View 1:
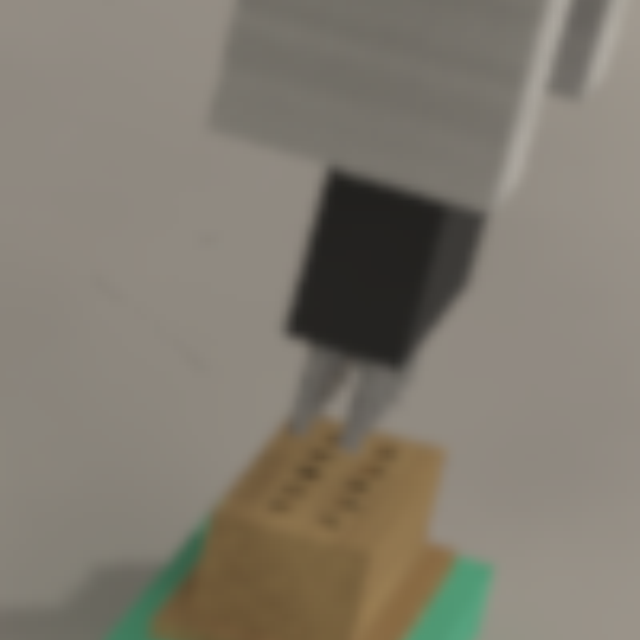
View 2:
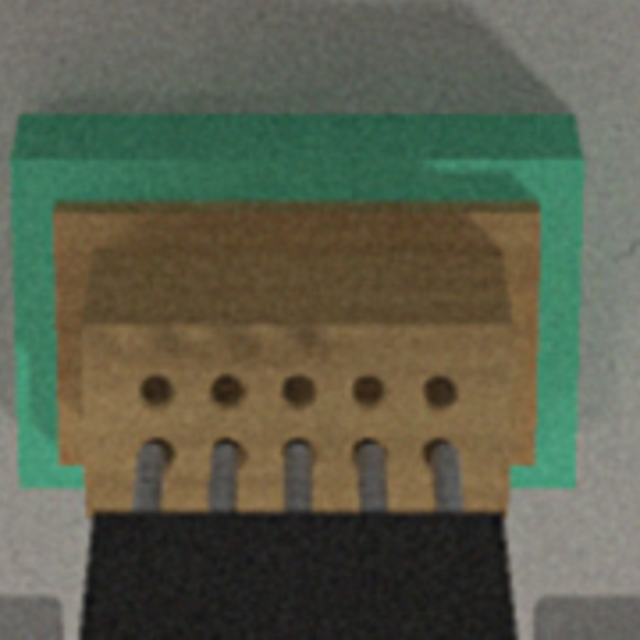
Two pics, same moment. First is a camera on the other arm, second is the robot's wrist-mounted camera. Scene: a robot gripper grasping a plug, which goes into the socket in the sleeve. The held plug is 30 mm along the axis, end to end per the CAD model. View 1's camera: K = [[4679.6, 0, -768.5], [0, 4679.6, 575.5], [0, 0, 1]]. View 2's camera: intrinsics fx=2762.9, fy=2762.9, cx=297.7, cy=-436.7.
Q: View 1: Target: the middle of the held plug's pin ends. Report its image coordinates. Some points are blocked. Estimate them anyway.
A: (350, 406)
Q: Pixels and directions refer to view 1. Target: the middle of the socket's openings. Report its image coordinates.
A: (332, 479)
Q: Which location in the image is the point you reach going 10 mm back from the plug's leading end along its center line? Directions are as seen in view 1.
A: (388, 269)
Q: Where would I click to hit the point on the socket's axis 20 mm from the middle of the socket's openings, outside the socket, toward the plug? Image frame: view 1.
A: (393, 202)
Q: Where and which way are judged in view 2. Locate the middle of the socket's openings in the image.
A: (297, 423)
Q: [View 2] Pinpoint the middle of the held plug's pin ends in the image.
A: (298, 487)
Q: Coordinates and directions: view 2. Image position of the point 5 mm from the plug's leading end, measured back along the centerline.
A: (298, 554)
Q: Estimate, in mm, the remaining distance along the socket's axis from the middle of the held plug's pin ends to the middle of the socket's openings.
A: 5 mm
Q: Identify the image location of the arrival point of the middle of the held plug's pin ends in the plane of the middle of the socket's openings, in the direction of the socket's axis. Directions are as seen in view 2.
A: (298, 425)
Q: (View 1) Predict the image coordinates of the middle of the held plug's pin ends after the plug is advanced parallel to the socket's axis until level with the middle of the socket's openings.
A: (333, 479)
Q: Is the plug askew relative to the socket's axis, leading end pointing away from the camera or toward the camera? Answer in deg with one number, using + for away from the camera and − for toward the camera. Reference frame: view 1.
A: 0
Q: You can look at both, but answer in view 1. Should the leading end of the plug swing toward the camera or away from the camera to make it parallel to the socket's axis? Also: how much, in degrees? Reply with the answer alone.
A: 0°
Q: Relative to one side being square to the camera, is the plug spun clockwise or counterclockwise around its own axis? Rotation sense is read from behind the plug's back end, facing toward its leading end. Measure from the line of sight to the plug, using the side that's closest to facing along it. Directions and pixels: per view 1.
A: Clockwise
